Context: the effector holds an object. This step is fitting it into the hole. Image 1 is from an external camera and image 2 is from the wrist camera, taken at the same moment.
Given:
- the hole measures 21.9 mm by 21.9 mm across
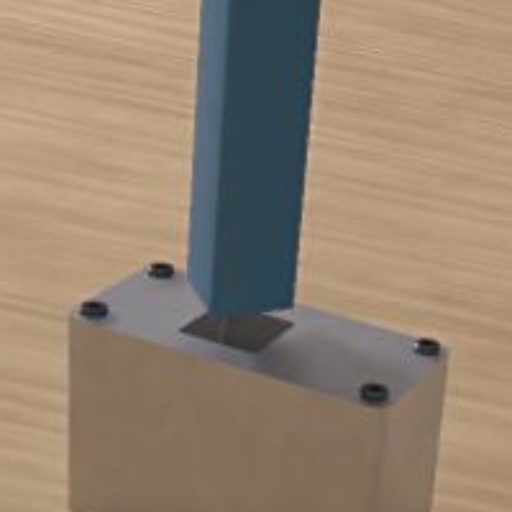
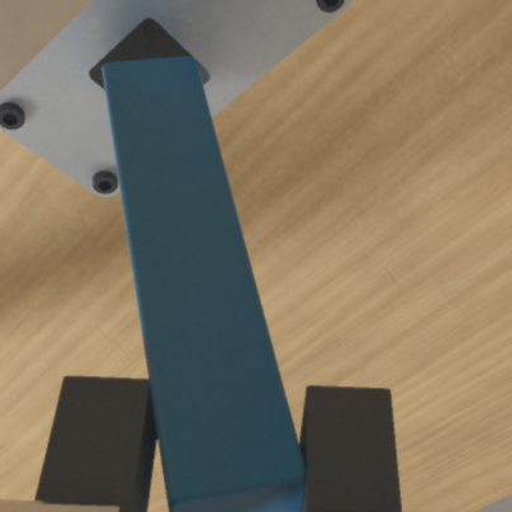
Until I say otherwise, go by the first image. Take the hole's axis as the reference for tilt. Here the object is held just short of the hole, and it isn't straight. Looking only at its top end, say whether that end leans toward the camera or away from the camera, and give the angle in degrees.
Toward the camera, 3.8°
